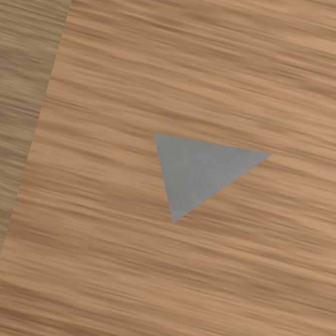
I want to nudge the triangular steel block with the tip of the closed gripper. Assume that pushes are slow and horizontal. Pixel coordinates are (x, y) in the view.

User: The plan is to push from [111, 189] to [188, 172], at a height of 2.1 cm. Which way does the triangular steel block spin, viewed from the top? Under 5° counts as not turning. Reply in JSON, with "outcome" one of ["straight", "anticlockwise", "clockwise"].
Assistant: {"outcome": "straight"}
